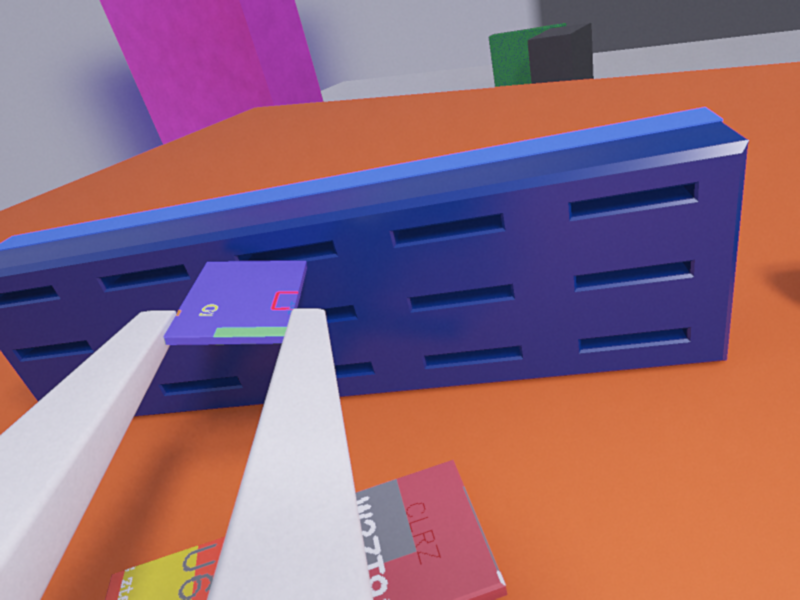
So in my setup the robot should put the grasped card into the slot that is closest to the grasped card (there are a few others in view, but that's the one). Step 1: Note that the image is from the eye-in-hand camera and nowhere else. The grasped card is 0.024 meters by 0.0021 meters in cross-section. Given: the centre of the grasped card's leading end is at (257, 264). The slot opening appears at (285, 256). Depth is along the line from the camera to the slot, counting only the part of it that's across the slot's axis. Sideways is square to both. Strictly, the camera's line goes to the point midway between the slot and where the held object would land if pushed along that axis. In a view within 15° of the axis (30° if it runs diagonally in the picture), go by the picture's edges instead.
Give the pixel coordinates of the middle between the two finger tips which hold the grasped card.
(235, 317)
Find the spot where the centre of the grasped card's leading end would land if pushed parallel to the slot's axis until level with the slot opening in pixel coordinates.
(261, 259)
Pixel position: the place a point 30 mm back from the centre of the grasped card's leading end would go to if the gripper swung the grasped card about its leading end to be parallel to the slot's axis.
(207, 336)
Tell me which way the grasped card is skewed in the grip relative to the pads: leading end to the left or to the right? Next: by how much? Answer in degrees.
0°
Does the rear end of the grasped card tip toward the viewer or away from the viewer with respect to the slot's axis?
toward
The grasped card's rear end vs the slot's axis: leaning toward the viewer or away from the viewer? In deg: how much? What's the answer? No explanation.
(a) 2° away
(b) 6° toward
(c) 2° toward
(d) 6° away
b
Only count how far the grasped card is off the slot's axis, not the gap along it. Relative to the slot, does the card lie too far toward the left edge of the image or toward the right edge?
It lies too far toward the left edge.
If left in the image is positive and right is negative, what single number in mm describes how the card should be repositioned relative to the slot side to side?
-4 mm
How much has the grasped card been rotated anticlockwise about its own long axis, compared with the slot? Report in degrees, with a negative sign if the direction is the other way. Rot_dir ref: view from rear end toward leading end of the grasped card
-13
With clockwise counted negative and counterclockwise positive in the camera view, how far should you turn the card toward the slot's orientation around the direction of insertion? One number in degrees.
+13°
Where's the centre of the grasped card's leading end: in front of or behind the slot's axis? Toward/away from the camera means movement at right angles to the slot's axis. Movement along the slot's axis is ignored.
behind
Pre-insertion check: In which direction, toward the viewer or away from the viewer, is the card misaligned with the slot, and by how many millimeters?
Away from the viewer, 5 mm
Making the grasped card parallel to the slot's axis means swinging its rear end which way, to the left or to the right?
left
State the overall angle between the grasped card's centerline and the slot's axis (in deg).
8°
